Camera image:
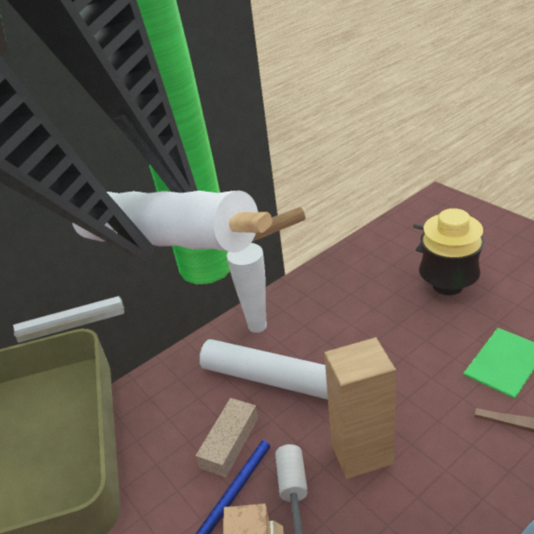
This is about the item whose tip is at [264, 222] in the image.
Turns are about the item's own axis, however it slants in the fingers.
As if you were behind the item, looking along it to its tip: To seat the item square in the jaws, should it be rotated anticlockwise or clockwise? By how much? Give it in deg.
17 degrees clockwise
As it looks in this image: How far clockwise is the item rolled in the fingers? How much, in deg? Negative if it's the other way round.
17
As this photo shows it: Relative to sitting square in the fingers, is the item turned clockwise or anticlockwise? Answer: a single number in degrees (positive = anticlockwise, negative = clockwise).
-17
